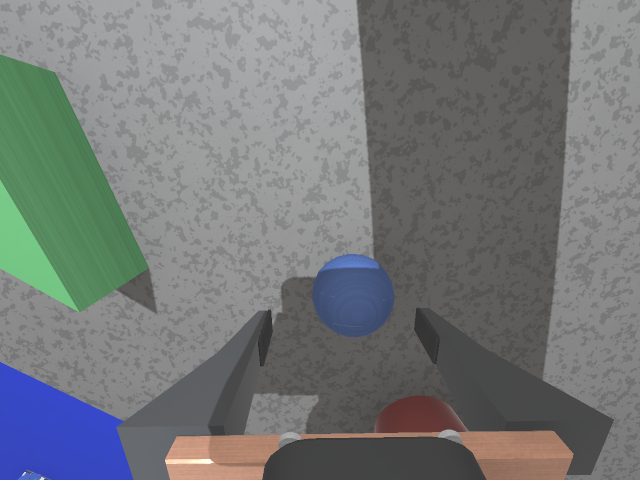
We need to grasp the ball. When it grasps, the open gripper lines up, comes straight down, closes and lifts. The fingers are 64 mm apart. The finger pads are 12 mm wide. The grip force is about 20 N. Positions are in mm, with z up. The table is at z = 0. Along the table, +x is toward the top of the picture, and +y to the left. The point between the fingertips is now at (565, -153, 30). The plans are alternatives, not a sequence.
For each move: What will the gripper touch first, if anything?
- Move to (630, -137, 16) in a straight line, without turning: Nothing
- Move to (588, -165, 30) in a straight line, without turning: Nothing
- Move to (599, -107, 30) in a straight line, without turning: The ball
